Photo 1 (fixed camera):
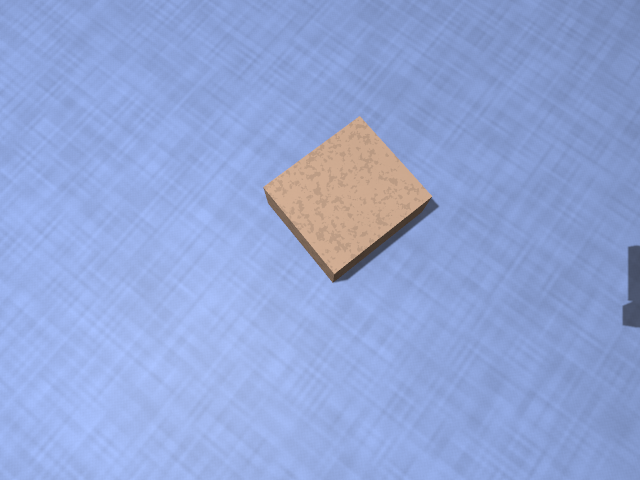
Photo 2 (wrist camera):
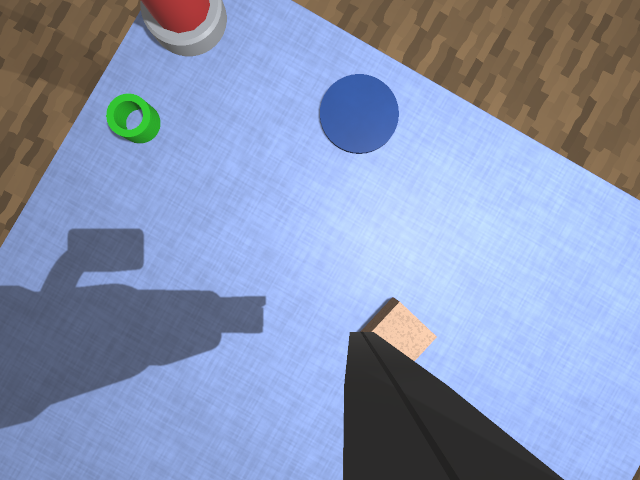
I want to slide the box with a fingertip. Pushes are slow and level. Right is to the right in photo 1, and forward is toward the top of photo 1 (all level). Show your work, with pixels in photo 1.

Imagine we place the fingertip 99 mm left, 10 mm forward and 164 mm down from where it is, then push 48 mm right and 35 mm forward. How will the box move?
Center of mass: (346, 200)
Path: (262, 308) to (359, 239)
Looking along the push, its line passes 20 mm right of the center of mass.
Pushing on the right turns it counterclockwise.
Answer: It slides, and turns counterclockwise by about 30° (seen from above).
